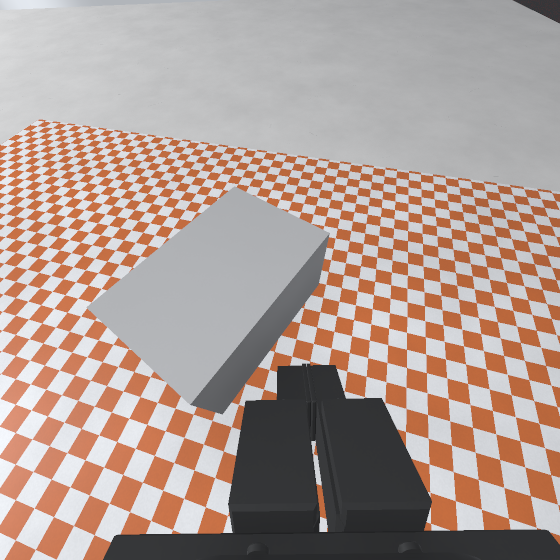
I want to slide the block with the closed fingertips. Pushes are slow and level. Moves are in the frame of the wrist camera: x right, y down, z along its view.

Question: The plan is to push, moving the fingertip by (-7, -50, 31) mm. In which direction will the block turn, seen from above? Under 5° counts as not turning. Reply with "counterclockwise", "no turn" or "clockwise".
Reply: counterclockwise
